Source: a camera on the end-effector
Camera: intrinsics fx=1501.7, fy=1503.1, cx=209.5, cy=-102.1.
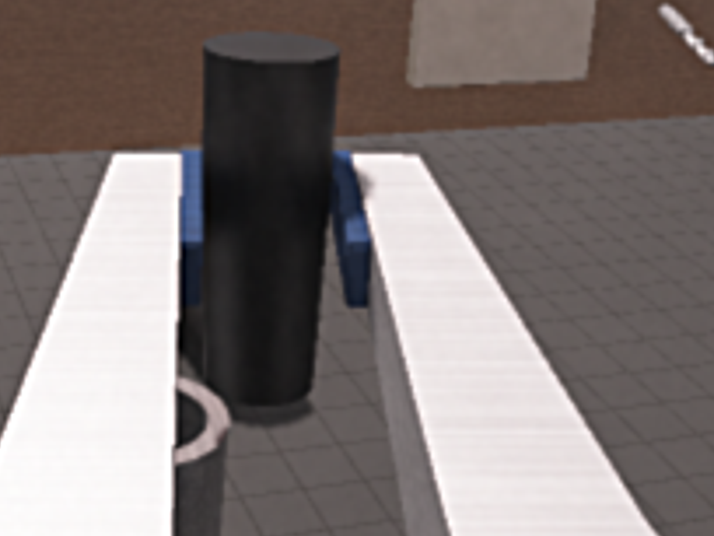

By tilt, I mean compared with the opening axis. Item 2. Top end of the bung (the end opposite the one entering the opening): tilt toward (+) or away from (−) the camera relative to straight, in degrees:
-5°

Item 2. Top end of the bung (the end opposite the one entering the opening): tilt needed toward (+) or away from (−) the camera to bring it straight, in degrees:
5°

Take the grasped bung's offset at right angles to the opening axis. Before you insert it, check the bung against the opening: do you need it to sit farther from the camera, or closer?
Farther

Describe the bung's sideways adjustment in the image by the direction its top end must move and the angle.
Right, 2°

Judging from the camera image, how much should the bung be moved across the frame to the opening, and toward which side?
11.8 mm toward the left

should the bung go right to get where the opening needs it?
no

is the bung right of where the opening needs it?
yes
